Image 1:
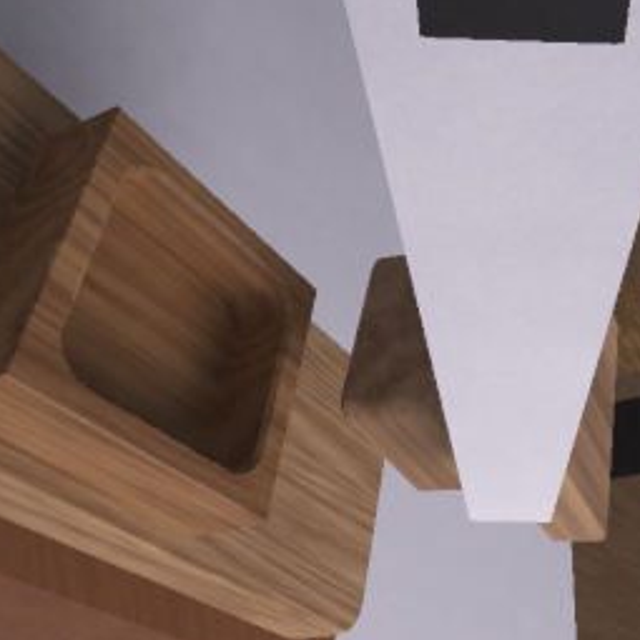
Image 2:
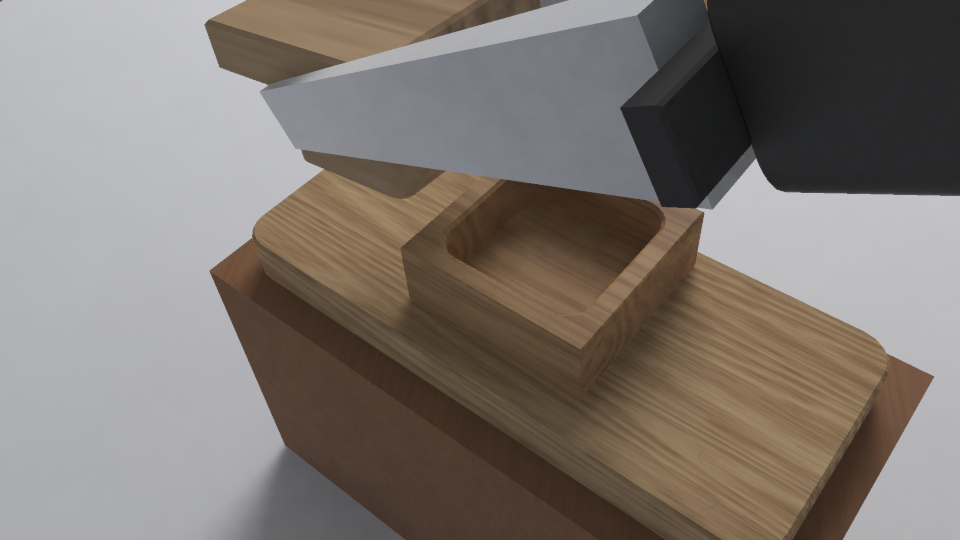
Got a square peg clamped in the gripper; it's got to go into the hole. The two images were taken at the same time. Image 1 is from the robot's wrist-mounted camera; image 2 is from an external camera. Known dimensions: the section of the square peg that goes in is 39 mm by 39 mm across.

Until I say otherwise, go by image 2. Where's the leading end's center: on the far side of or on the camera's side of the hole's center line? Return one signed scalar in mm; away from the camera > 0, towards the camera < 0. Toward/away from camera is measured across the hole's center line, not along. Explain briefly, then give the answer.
Image 2: leading end at [402, 144], hole at [553, 229]
Image 1: leading end at [397, 377], hole at [196, 322]
Let g be the gap along the axis, d the offset away from image 2's camera, and s the offset to the right in image 2
s ≈ -36.6 mm
In image 2 it looks 22.0 mm out along the axis: 0.7 g + 0.7 d + 0.08 s = 22.0
In image 1 it looks 23.2 mm across the axis (down is positive): 1.0 d - 0.06 s = 23.2
Solving: g = 14.6 mm, d = 21.0 mm
Final answer: 21.0
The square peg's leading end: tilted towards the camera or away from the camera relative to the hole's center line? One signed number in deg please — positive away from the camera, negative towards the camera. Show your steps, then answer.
Leading end at [402, 144]
30 mm back along its center line: [378, 36]
If it were straight, that would be at [386, 44]
The difference has a component of 9.2 px away from the camera
At about 2.39 px/mm, that's 9.2 / 2.39 = 3.8 mm
Its tail end leans asin(3.8 / 30) = 7° that way, so its leading end points towards the camera
Final answer: -7
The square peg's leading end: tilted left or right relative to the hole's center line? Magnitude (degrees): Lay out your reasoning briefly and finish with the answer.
Leading end at [402, 144]
30 mm back along its center line: [378, 36]
If it were straight, that would be at [386, 44]
The difference has a component of 7.8 px left
At about 4.26 px/mm, that's 7.8 / 4.26 = 1.8 mm
Its tail end leans asin(1.8 / 30) = 3° that way, so its leading end points right
Final answer: Right, 3°
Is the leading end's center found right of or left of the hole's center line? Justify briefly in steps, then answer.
Leading end at [402, 144], hole at [553, 229]
Gap along the axis ≈ 14.4 mm
Pushed straight in, it lands at [409, 185]
Its miss has a component of 139.7 px left
Scale that way ≈ 3.81 px/mm
Offset = 139.7 / 3.81 = 36.7 mm
Final answer: Left
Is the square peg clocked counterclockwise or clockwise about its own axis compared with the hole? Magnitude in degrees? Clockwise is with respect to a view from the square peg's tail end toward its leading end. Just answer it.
0°
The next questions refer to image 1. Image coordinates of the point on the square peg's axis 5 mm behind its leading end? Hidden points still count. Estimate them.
[418, 375]
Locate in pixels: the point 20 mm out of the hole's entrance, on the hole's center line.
[284, 296]
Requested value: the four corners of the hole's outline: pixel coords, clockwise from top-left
[136, 154], [295, 295], [252, 481], [53, 361]
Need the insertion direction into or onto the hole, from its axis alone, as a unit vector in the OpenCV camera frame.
[-0.90, 0.20, 0.39]
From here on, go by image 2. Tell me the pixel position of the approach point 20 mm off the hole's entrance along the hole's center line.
[553, 169]
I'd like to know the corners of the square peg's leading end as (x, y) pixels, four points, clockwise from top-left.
[303, 160], [400, 95], [501, 128], [404, 202]
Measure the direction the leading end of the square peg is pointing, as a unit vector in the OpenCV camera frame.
[0.13, 0.75, 0.64]
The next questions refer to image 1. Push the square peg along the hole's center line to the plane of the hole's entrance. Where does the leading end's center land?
[342, 390]
